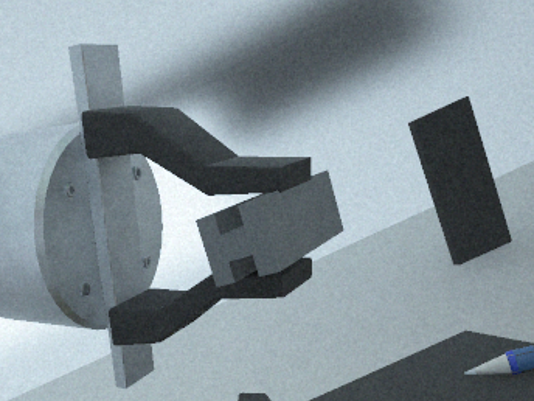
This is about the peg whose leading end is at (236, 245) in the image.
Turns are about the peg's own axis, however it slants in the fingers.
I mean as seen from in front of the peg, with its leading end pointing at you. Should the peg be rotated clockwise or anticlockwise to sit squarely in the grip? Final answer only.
clockwise

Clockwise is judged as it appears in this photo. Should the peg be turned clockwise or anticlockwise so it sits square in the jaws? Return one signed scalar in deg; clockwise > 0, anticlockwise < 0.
+15

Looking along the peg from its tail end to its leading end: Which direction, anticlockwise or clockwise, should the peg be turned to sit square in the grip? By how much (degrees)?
anticlockwise, 15°
